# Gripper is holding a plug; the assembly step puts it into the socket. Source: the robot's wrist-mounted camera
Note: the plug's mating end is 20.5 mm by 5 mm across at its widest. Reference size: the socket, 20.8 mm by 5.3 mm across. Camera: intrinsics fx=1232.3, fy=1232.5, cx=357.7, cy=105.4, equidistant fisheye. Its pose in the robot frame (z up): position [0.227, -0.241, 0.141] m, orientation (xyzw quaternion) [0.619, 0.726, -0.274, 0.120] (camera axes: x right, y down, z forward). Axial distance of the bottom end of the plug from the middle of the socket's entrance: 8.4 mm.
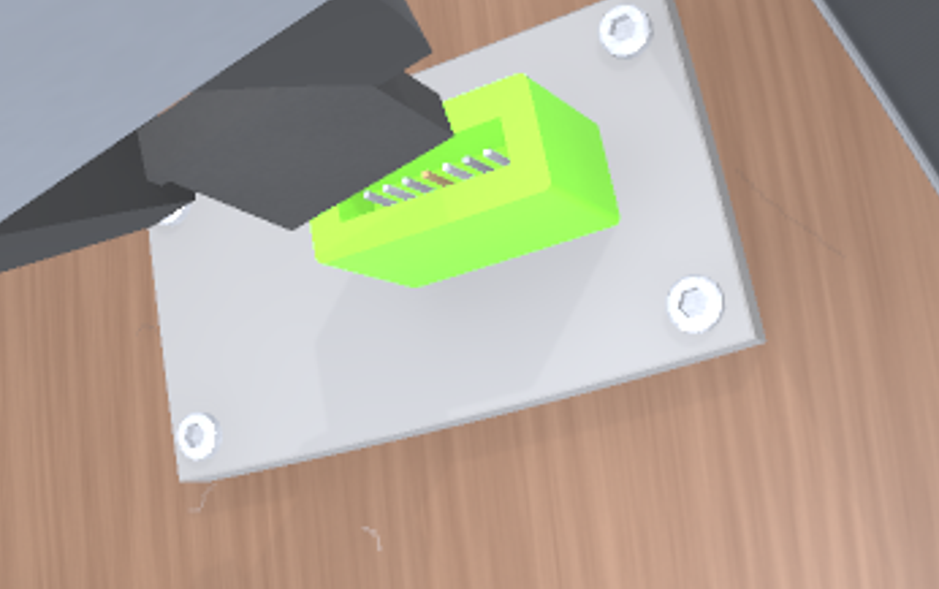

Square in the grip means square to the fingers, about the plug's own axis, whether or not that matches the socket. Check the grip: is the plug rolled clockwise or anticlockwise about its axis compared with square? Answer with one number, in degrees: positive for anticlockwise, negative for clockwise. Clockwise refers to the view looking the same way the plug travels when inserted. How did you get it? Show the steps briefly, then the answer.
Across its leading end, its midline runs from (287, 211) to (448, 116)
Square in the fingers, that would run from (287, 211) to (448, 116)
So it's rolled about 0°
=> 0
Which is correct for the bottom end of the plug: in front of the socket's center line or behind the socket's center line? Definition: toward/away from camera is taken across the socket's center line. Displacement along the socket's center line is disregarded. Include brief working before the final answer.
Leading end at (365, 165), socket at (418, 171)
Gap along the axis ≈ 8.4 mm
Pushed straight in, it lands at (405, 181)
Its miss has a component of 7.6 px away from the viewer
Scale that way ≈ 8.0 px/mm
Offset = 7.6 / 8.0 = 1.0 mm
=> behind
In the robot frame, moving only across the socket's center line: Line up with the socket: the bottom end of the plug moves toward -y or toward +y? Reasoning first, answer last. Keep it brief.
Move toward the bottom of the picture ≈ -1.6 mm, along [0.97, -0.23, 0.00]
Move away from the viewer ≈ -1.0 mm, along [-0.23, -0.97, 0.00]
y: -1.6 × -0.23 + -1.0 × -0.97 = 1.3 mm
=> +y
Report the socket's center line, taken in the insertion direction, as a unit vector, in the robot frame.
[0.00, 0.00, -1.00]
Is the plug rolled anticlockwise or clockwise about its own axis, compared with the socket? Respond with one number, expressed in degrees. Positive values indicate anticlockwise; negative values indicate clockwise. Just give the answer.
+10
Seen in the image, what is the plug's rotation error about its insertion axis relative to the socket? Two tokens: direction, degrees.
anticlockwise 10
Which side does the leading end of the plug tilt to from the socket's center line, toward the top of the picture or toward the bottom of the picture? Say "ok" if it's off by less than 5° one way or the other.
ok
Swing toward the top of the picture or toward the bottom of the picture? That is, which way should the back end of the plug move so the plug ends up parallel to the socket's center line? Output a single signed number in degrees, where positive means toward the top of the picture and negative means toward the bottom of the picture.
-3
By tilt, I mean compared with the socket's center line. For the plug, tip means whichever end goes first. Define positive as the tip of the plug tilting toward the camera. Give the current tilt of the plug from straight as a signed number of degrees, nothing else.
4
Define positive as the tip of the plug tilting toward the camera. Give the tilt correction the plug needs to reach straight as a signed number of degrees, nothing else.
-4
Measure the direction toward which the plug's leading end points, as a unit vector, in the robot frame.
[0.07, 0.06, -1.00]
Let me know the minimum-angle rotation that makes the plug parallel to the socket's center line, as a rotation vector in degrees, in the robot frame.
[-4, 4, 0]
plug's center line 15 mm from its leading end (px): (276, 119)
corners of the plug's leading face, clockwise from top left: (282, 191), (441, 95), (456, 137), (293, 232)
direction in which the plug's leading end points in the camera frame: [0.55, 0.32, 0.77]
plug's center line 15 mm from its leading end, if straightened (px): (282, 130)
